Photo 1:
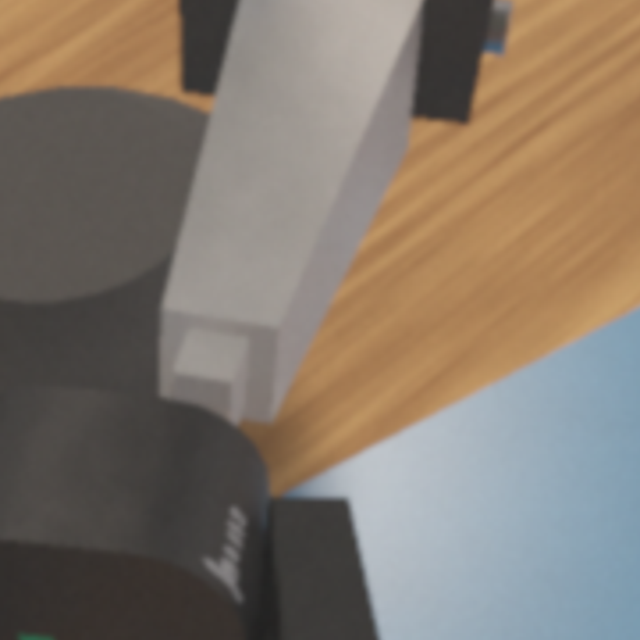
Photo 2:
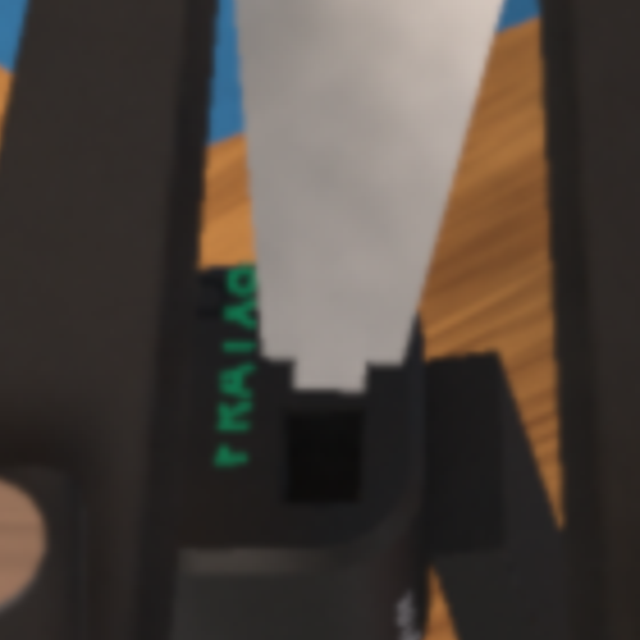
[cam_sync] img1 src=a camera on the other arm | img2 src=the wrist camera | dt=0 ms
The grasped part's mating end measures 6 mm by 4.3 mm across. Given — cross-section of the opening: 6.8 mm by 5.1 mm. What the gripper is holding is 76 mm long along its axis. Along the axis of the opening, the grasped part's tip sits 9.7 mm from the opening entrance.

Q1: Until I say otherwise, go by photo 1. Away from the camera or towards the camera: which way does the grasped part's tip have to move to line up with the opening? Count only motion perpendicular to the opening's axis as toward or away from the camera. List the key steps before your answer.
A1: Photo 1: tip at (201, 410), opening at (168, 486)
Photo 2: tip at (329, 350), opening at (321, 454)
Let g be the gap along the axis, d the offset away from photo 1's camera, and s the offset to the right in photo 1
s ≈ 1.1 mm
In photo 1 it looks 5.6 mm out along the axis: 0.64 g - 0.77 d + 0.01 s = 5.6
In photo 2 it looks 6.2 mm out along the axis: 0.58 g + 0.82 d + 0.02 s = 6.2
Solving: g = 9.6 mm, d = 0.7 mm
Answer: towards

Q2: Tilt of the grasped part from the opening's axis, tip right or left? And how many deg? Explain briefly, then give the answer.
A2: Tip at (201, 410)
50 mm back along its center line: (330, 57)
If it were straight, that would be at (270, 69)
The difference has a component of 56.0 px right
At about 11.48 px/mm, that's 56.0 / 11.48 = 4.9 mm
Its rear end leans asin(4.9 / 50) = 6° that way, so its tip points left
Answer: left, 6°

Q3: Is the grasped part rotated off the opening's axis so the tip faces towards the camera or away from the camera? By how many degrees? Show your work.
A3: Tip at (201, 410)
50 mm back along its center line: (330, 57)
If it were straight, that would be at (270, 69)
The difference has a component of 24.9 px towards the camera
At about 10.62 px/mm, that's 24.9 / 10.62 = 2.3 mm
Its rear end leans asin(2.3 / 50) = 3° that way, so its tip points away from the camera
Answer: away, 3°

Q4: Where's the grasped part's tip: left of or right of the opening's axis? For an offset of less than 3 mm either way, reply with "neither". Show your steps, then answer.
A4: Tip at (201, 410), opening at (168, 486)
Gap along the axis ≈ 9.7 mm
Pushed straight in, it lands at (183, 498)
Its miss has a component of 16.8 px right
Scale that way ≈ 15.25 px/mm
Offset = 16.8 / 15.25 = 1.1 mm
Answer: neither
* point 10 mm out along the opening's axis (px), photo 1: (188, 395)
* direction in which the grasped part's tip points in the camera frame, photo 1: [-0.26, 0.67, -0.70]
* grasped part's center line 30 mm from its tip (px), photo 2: (358, 28)
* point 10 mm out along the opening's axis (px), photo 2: (313, 359)
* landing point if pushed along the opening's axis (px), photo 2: (337, 443)

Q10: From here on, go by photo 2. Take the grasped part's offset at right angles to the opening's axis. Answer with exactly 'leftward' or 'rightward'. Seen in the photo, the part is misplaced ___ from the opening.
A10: rightward

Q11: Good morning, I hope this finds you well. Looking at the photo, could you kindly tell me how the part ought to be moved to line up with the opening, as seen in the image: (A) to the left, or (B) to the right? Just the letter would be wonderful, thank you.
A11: A
